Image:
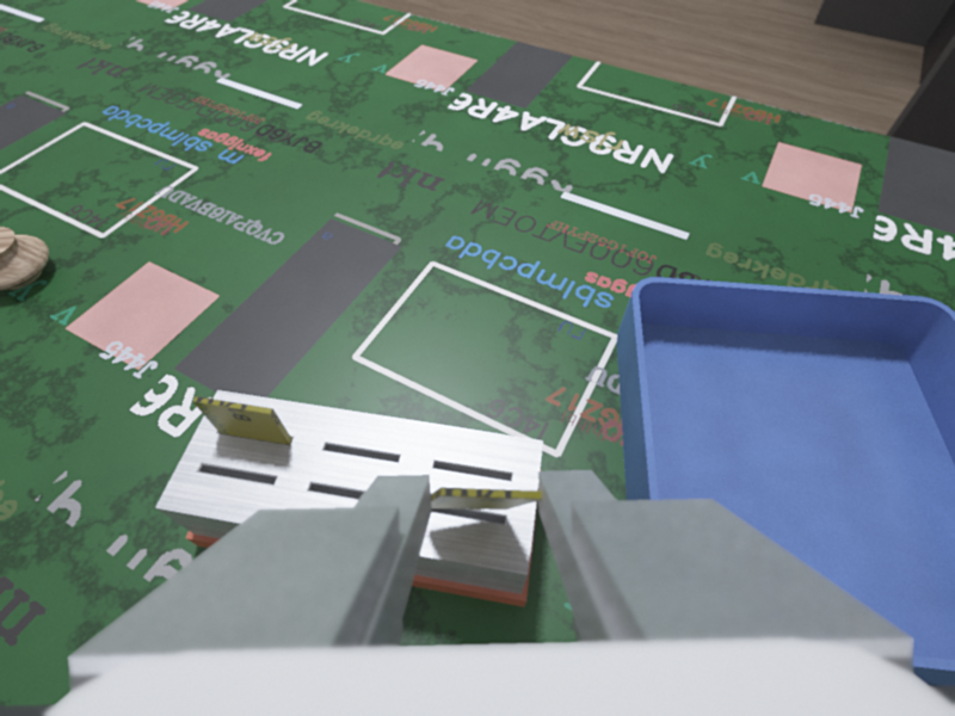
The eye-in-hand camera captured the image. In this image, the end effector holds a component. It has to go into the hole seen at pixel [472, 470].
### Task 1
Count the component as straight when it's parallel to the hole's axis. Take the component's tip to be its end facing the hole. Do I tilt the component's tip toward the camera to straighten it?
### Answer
Yes.

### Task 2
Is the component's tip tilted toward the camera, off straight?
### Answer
No.

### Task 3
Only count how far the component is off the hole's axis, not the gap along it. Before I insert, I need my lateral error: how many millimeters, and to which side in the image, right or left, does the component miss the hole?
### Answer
3 mm, left

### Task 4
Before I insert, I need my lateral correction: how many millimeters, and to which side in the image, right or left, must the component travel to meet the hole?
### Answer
3 mm, right

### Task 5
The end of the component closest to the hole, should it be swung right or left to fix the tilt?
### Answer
It should be swung right.

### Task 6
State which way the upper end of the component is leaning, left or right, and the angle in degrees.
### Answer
Right, 13 degrees

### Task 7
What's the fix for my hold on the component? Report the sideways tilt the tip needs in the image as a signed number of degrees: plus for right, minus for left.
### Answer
13°

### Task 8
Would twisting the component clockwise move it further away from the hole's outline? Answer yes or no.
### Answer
No

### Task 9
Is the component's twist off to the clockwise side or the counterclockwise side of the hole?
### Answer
counterclockwise

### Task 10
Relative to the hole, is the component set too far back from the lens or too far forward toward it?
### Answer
Too far forward toward the lens, 13 mm.
